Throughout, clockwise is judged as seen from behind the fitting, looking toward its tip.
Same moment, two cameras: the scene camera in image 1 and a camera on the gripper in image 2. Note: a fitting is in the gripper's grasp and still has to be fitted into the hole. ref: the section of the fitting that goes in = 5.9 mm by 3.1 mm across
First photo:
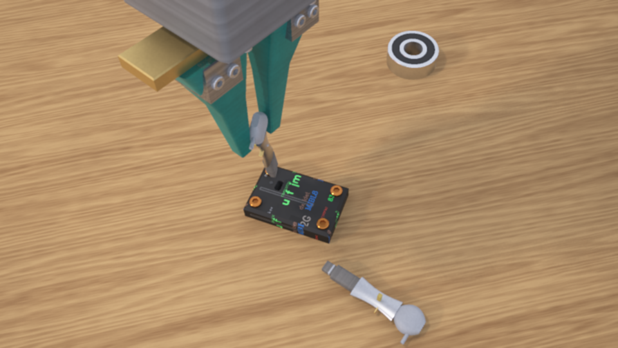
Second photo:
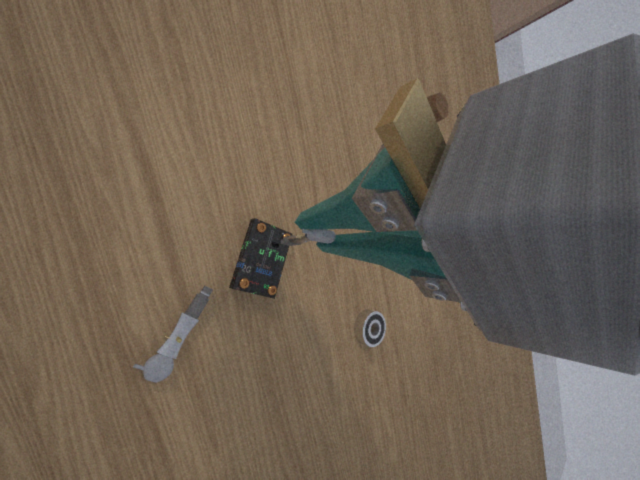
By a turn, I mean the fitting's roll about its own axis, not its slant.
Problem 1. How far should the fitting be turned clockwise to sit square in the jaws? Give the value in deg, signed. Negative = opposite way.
29
